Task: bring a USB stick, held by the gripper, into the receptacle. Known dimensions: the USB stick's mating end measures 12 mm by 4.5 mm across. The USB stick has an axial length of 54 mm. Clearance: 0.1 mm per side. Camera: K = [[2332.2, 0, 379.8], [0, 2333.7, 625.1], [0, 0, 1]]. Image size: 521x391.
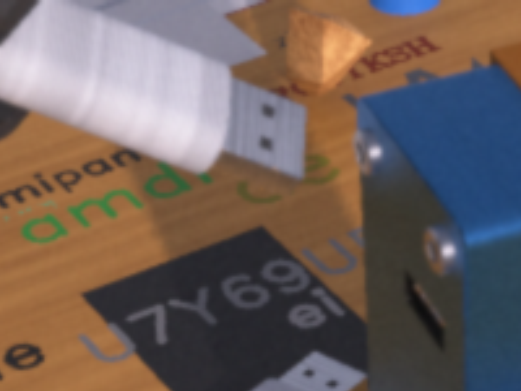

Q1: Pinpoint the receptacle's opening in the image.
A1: (424, 310)
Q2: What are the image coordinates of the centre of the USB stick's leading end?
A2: (297, 152)
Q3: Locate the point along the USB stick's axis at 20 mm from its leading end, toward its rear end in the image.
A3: (157, 97)
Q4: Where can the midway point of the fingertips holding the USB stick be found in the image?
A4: (30, 52)
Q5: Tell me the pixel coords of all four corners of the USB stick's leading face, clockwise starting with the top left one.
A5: (307, 106), (304, 180), (287, 199), (291, 126)
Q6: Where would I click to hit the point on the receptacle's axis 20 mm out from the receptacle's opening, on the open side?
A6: (267, 352)
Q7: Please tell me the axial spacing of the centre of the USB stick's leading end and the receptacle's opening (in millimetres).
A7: 3 mm
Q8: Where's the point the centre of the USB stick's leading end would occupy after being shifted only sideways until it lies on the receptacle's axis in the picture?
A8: (400, 317)
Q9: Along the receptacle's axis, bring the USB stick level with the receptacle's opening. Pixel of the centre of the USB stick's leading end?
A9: (320, 147)
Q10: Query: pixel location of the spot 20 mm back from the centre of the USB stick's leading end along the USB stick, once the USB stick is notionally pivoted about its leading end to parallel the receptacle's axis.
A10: (149, 188)
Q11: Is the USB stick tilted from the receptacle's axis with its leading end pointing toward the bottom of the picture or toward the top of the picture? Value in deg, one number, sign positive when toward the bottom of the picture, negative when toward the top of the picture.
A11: 32
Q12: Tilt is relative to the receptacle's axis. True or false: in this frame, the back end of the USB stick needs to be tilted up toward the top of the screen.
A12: False
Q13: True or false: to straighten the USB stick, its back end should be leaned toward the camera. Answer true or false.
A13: false
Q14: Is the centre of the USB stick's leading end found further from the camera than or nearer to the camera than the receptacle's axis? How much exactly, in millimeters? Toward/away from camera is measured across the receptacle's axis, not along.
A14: Further, 27 mm
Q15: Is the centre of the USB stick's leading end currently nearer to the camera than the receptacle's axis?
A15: No
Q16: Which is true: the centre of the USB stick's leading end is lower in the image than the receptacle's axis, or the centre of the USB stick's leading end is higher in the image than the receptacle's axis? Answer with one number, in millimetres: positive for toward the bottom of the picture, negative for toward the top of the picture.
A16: -23
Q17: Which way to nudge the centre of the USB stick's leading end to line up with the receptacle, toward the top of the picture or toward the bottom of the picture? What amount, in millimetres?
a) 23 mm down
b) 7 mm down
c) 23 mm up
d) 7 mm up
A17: a
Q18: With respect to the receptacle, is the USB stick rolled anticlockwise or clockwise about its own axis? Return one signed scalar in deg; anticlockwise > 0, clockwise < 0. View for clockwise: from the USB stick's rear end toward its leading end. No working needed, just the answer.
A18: -25
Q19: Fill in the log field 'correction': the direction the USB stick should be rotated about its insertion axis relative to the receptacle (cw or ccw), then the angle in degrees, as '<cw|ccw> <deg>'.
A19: ccw 25
